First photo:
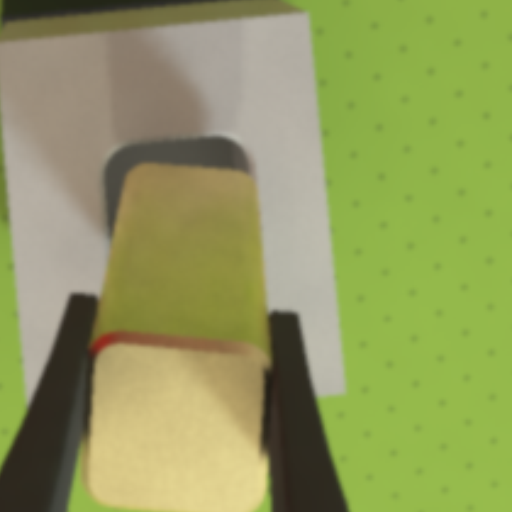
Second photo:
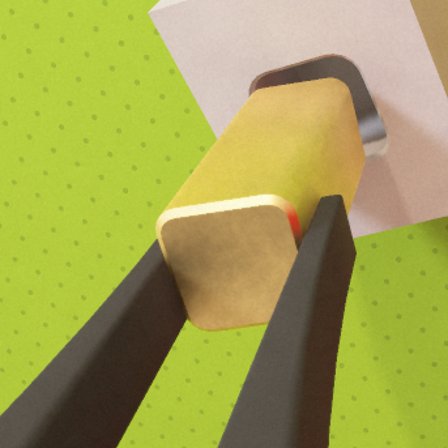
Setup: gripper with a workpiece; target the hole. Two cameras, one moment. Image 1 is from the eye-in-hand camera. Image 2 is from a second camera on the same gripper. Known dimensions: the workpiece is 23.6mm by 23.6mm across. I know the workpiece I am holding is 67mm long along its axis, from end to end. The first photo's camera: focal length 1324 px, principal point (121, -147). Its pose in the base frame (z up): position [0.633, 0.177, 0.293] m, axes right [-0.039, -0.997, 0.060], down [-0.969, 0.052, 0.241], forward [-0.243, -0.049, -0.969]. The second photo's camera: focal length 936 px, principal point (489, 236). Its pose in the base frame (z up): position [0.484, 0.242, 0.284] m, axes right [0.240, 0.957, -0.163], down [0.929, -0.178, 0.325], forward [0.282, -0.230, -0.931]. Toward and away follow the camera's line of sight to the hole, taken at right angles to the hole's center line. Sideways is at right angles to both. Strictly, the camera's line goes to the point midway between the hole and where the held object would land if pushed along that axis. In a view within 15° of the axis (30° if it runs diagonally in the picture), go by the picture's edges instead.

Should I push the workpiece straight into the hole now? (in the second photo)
No. Tilt the workpiece's rear end 10 degrees to the far side, pivoting on its tip. Turn it 9 degrees counterclockwise, as seen from its rear end. Then slide it straight in.
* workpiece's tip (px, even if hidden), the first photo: (188, 229)
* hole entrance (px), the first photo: (181, 214)
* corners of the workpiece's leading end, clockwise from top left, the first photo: (132, 166), (252, 176), (244, 292), (125, 282)
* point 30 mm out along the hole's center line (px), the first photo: (196, 258)
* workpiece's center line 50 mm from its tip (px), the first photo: (179, 364)
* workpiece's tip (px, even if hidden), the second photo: (308, 130)
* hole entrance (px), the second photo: (320, 117)
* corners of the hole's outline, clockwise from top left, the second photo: (244, 82), (349, 51), (393, 152), (293, 177)
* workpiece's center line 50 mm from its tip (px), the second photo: (260, 224)
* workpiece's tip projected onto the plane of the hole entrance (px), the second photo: (316, 115)
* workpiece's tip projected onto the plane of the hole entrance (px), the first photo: (184, 219)
